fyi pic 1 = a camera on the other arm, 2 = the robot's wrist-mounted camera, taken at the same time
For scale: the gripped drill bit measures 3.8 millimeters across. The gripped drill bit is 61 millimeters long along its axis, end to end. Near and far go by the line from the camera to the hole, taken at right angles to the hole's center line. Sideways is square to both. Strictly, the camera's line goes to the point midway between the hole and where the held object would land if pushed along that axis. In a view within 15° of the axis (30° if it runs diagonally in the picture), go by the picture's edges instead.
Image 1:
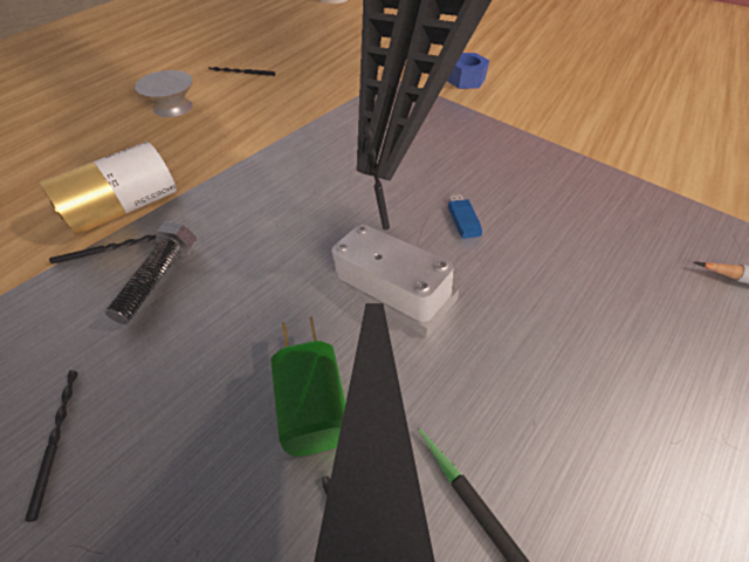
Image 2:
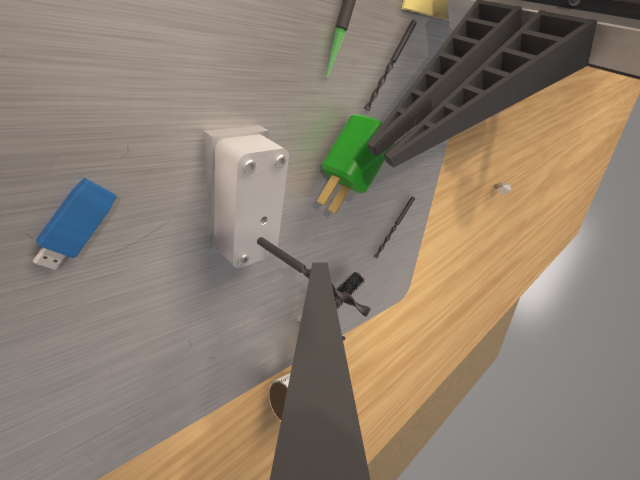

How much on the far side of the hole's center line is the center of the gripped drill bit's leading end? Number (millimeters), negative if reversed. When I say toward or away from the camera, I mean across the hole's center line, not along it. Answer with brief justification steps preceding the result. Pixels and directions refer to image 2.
Image 2: leading end at (259, 240), hole at (264, 220)
Image 1: leading end at (386, 227), hole at (377, 256)
Let g be the gap along the axis, d the offset away from image 2's camera, and s the offset downward in image 2
s ≈ 8.6 mm
In image 2 it looks 3.9 mm out along the axis: 0.74 g + 0.67 d - 0.02 s = 3.9
In image 1 it looks 5.6 mm across the axis (right is positive): -1.0 d - 0.04 s = 5.6
Solving: g = 10.9 mm, d = -5.9 mm
Final answer: -5.9

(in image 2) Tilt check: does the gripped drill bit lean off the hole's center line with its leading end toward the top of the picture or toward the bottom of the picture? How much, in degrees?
6 deg down

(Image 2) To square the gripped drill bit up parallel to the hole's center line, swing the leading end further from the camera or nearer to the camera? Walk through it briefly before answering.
Leading end at (259, 240)
50 mm back along its center line: (345, 297)
If it were straight, that would be at (334, 305)
The difference has a component of 4.9 px further from the camera
At about 1.11 px/mm, that's 4.9 / 1.11 = 4.4 mm
Its rear end leans asin(4.4 / 50) = 5° that way, so its leading end points nearer to the camera
Final answer: further
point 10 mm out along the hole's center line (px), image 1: (376, 242)
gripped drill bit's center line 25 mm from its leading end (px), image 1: (378, 189)
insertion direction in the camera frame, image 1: [0.08, 0.68, 0.73]
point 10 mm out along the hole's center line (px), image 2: (276, 230)
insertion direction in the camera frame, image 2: [-0.67, -0.50, 0.55]
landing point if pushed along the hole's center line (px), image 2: (245, 228)
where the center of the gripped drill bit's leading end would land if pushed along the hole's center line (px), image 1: (387, 244)

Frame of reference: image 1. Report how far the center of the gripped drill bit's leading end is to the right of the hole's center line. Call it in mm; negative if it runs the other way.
5.5

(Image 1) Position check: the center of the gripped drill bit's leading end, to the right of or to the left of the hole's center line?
right
